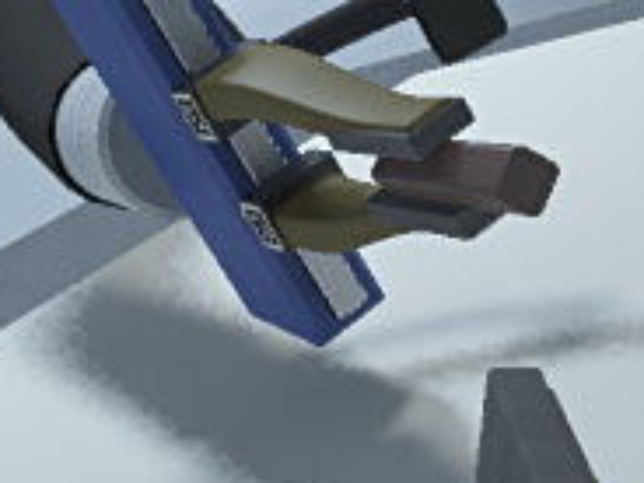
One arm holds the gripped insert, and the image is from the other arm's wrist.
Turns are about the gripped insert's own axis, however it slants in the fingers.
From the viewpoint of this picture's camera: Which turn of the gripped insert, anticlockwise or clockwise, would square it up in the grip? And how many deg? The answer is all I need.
Clockwise, 31°
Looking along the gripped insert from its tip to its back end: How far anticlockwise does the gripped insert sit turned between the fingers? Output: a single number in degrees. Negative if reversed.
31
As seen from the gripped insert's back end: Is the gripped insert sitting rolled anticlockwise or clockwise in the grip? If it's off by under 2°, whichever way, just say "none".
Clockwise
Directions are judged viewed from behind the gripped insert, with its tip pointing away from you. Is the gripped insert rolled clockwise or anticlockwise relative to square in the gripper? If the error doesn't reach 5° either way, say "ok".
Clockwise
